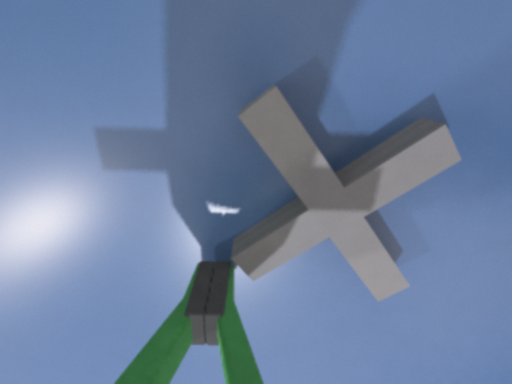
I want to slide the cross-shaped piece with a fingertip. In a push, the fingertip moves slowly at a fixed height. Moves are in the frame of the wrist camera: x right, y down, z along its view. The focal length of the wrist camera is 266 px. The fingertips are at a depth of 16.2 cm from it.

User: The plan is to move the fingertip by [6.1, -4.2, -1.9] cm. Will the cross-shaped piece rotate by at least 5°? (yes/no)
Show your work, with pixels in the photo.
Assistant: The push goes from [216, 274] to [324, 207].
In the photo, it goes mostly right.
The center of mass is at [331, 204].
The push's line passes through the center of mass.
Pushing right, through the center of mass, slides it with almost no turn.
Answer: no

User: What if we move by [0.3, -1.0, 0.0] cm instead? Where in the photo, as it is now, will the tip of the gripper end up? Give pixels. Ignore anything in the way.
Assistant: [220, 257]

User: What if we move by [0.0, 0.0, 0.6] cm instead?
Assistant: [217, 271]
